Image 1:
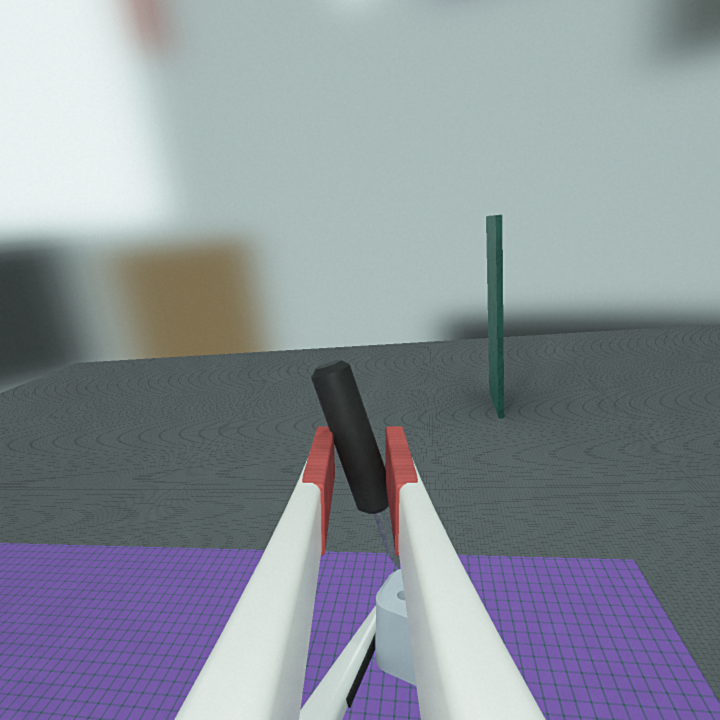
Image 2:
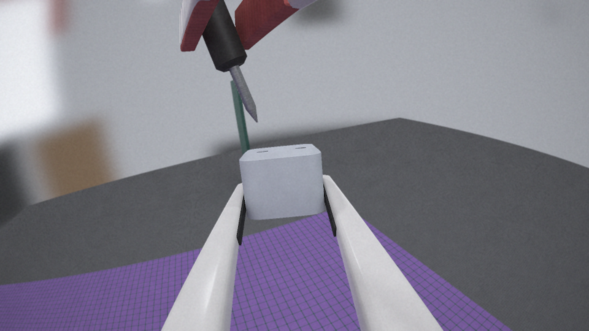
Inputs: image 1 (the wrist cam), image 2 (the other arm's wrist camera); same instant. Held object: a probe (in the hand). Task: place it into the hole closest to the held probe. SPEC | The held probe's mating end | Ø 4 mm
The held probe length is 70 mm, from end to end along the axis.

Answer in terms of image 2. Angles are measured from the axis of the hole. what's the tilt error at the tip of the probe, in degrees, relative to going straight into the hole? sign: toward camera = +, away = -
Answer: -6°
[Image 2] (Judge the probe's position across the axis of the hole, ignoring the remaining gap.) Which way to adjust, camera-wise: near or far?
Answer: Far.
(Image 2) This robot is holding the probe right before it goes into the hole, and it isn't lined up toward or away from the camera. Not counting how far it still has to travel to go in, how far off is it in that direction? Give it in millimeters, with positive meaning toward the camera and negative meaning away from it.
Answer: +3.1 mm
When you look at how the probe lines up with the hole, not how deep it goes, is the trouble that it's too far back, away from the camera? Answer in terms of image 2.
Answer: No
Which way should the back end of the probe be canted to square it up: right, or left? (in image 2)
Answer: It should be canted right.
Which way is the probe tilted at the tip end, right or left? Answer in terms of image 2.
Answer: Right
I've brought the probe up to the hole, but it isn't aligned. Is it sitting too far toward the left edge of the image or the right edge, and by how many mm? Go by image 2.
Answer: The left edge, 0.8 mm
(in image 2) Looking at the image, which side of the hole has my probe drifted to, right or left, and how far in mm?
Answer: Left, 0.8 mm
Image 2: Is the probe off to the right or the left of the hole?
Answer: It's off to the left.
